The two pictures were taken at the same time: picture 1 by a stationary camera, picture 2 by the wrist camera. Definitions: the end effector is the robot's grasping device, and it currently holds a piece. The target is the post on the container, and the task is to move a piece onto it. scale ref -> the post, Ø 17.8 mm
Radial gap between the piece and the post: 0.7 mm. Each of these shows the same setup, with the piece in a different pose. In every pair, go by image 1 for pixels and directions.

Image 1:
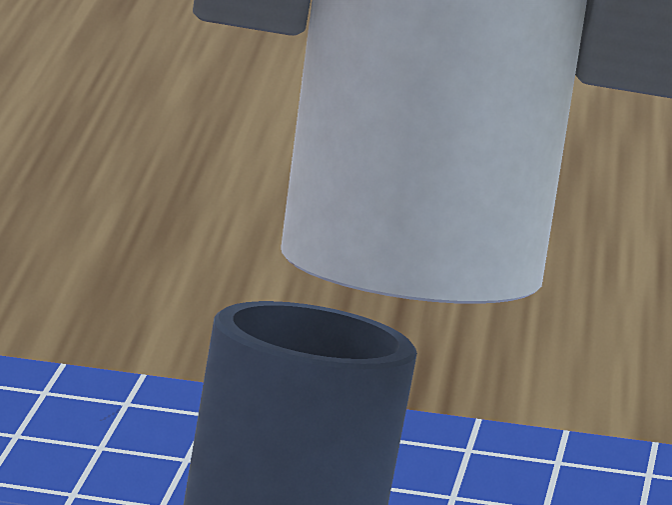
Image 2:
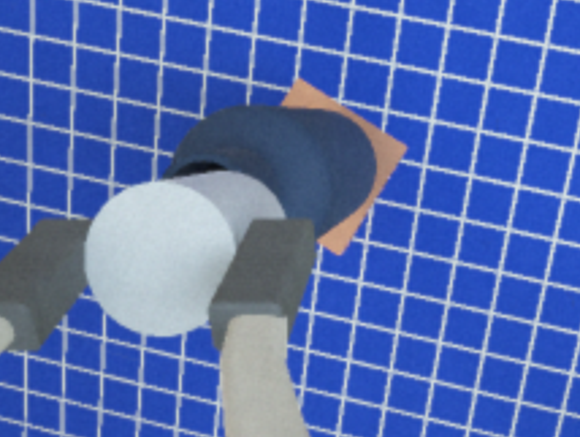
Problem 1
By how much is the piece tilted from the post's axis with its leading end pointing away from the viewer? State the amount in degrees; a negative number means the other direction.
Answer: 0
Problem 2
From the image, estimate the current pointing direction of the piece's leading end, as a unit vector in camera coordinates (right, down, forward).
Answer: [-0.11, 0.95, 0.28]

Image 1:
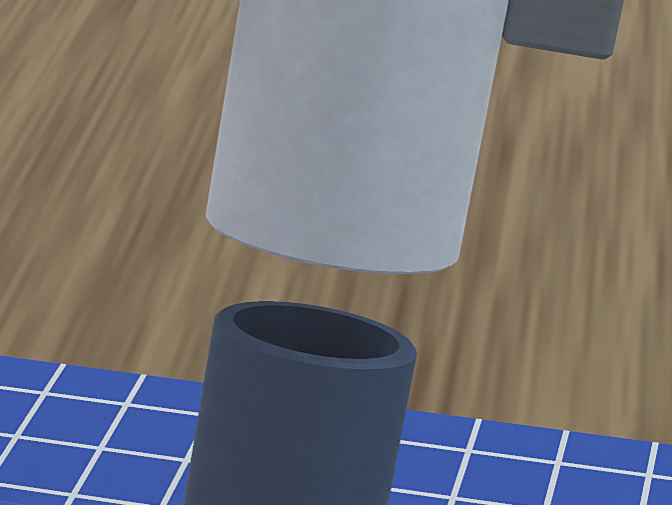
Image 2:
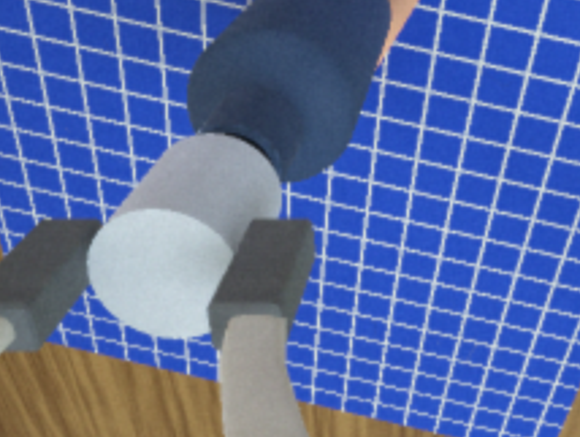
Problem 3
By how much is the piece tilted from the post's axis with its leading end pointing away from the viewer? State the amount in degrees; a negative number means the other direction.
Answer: 0
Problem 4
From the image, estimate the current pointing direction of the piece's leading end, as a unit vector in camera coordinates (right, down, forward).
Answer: [-0.15, 0.95, 0.29]

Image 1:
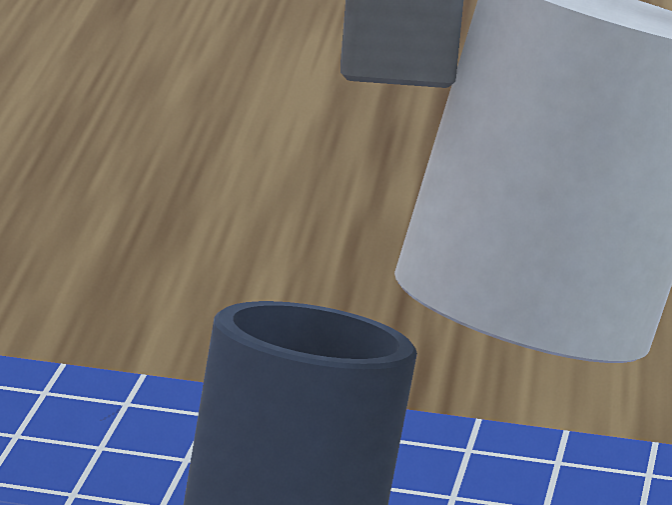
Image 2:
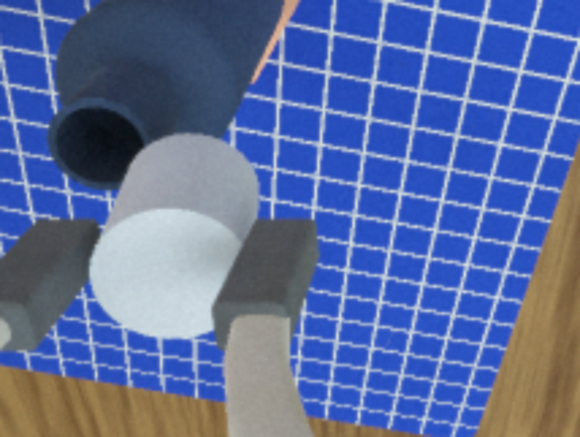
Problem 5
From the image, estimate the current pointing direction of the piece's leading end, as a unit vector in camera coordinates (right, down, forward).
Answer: [-0.26, 0.92, 0.29]

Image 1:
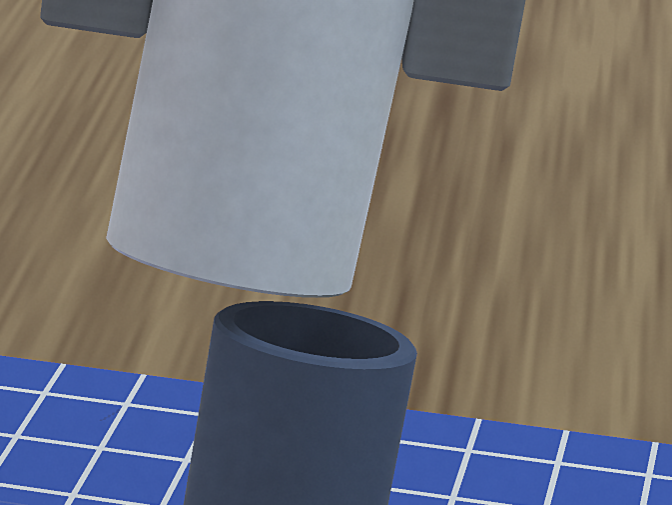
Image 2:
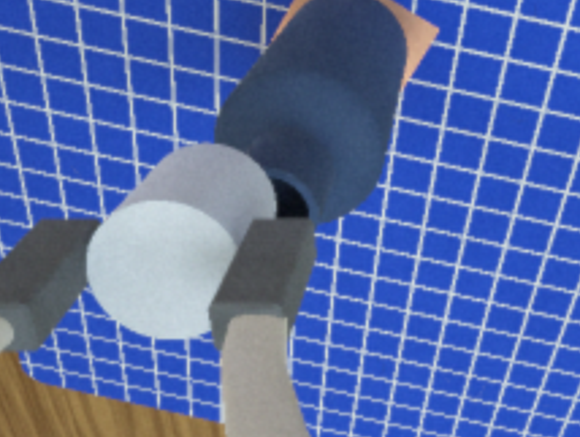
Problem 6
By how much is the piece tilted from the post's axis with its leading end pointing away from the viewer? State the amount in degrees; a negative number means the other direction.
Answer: -4
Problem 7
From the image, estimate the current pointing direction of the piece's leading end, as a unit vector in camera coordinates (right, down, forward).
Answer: [-0.20, 0.96, 0.22]

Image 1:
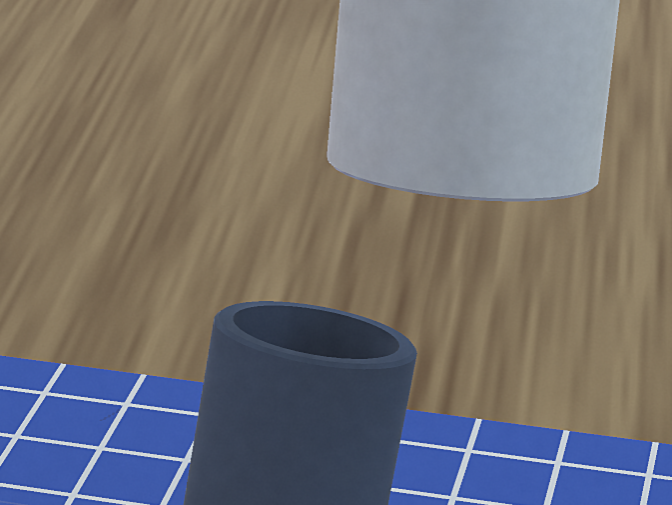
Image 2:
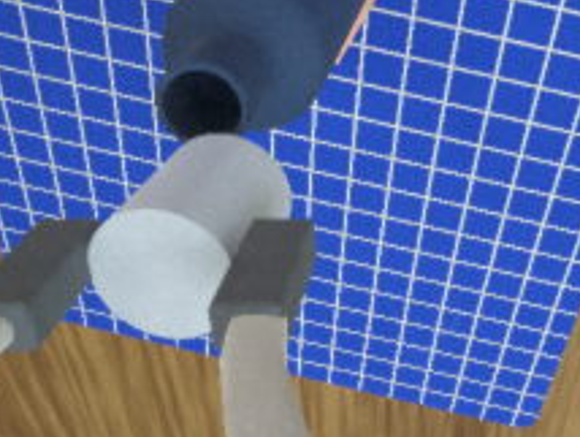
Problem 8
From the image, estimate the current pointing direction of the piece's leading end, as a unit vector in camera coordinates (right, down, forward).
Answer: [-0.07, 0.96, 0.28]
